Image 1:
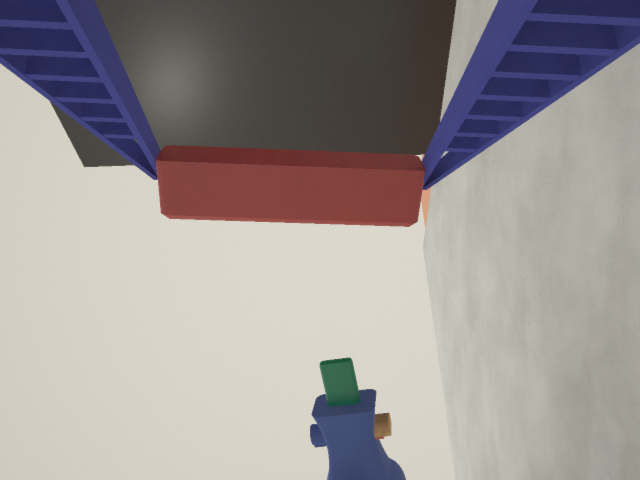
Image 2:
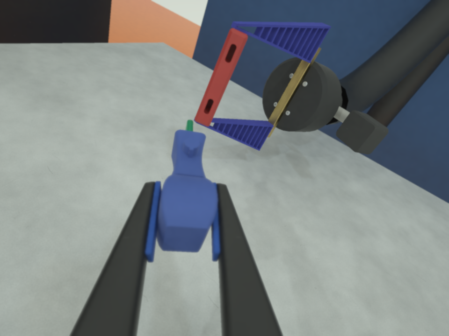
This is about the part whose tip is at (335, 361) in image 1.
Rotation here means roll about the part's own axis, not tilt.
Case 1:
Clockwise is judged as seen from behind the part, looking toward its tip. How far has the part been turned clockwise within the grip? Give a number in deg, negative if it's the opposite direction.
8
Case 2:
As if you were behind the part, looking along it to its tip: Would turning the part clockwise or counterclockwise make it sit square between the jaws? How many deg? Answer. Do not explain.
counterclockwise, 8°
